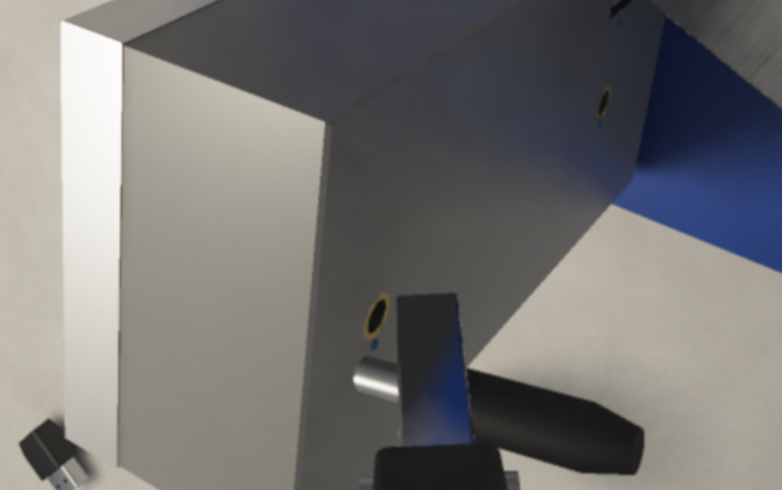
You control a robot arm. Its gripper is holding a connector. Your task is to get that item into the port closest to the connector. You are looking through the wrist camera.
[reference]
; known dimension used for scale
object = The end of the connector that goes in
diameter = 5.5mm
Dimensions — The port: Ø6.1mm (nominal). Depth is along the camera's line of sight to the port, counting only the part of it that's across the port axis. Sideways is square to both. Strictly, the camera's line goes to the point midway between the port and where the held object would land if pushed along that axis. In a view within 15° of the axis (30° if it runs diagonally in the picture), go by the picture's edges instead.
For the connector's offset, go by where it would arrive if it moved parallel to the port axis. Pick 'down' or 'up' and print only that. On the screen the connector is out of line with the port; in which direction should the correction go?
up
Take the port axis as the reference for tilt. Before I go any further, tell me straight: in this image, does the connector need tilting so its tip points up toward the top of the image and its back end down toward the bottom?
Yes
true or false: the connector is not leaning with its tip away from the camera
false
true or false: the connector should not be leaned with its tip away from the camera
true
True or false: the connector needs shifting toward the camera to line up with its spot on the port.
False
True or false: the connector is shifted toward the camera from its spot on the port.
True
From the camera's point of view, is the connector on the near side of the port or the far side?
The near side.
